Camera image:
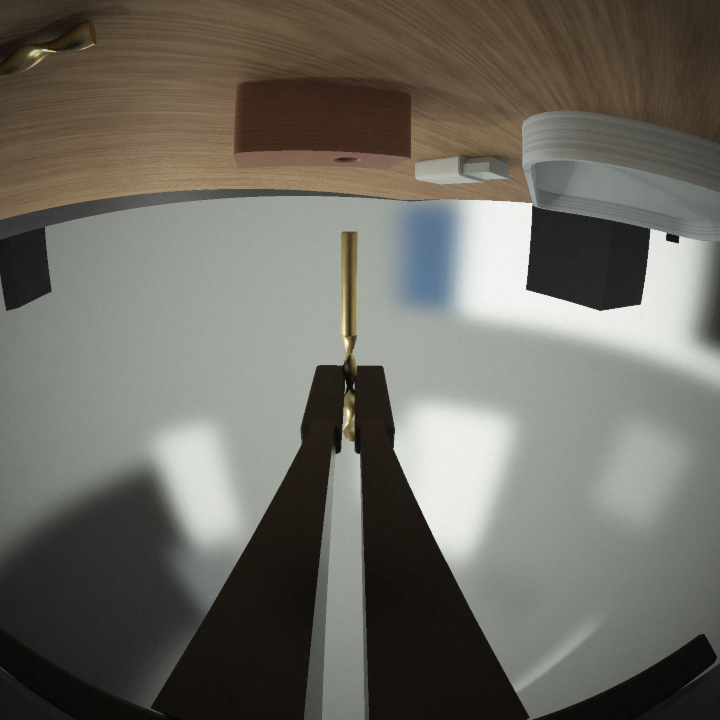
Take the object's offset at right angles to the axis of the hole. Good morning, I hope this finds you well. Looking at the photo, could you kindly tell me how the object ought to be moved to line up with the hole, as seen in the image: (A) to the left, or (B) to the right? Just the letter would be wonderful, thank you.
A
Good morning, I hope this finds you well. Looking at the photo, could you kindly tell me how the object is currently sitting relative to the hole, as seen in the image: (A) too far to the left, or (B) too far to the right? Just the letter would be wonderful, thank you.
B
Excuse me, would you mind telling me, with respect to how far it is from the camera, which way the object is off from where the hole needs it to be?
Too far from the camera
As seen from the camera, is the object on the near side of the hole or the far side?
far
